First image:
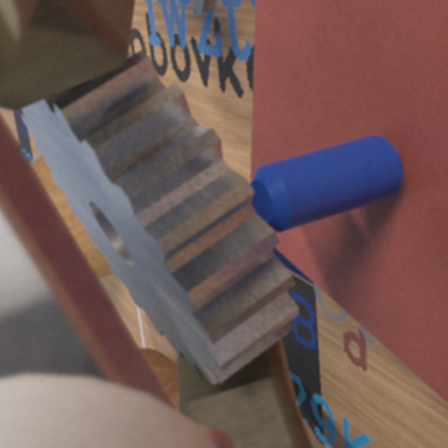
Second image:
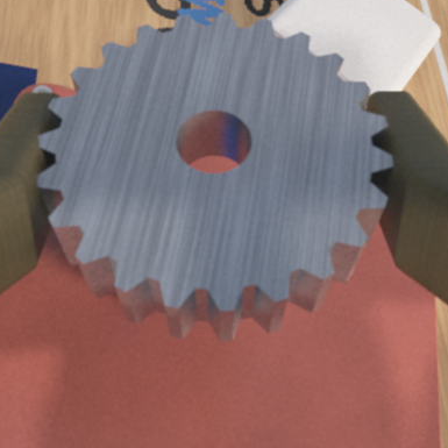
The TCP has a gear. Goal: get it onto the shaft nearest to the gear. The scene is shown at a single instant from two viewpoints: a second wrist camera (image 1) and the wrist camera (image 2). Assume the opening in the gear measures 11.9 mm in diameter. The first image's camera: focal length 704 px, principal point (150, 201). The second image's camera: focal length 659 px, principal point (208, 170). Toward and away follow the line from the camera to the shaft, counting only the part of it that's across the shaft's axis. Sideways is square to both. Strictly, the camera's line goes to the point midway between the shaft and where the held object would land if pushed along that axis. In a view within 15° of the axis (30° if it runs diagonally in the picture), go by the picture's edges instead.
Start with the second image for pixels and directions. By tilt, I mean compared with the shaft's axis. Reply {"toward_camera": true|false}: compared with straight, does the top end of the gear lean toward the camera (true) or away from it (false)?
{"toward_camera": true}
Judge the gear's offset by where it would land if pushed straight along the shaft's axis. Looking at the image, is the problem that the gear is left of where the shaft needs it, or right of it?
It's right of it.
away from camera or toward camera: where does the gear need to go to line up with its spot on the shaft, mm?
toward camera, 5 mm
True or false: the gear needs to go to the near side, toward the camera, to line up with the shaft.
True
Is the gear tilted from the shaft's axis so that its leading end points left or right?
Right
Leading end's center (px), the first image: (181, 187)
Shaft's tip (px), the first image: (260, 202)
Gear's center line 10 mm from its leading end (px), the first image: (129, 221)
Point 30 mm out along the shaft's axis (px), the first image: (89, 252)
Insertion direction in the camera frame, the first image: [0.91, -0.25, 0.34]
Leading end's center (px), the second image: (214, 184)
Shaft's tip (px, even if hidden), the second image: (166, 226)
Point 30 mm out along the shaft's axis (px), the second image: (219, 136)
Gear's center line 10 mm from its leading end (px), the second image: (213, 152)
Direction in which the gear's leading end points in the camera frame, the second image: [0.01, 0.53, 0.85]
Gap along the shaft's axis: 13 mm
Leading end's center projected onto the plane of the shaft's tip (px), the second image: (192, 217)
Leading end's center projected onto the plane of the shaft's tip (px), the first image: (249, 168)
